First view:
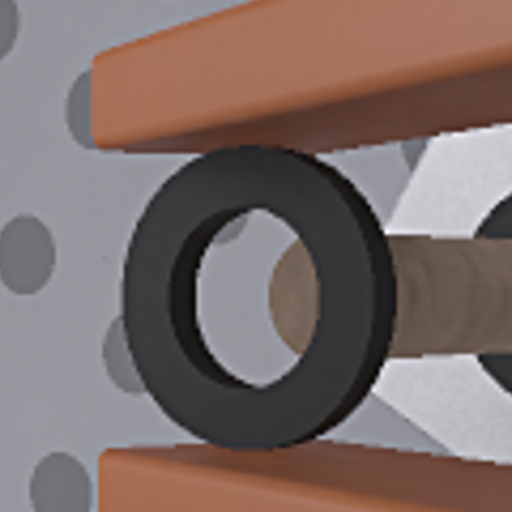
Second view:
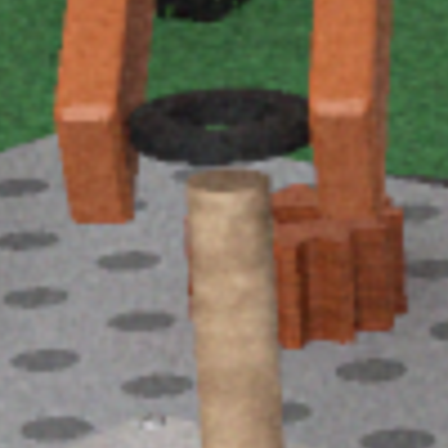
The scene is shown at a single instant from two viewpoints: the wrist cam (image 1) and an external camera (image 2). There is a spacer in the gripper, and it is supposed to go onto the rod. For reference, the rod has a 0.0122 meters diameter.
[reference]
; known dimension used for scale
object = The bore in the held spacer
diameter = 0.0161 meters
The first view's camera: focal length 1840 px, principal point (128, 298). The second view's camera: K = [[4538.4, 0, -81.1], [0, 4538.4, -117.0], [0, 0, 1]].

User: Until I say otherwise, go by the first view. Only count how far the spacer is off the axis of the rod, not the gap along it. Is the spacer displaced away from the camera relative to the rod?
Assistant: Yes
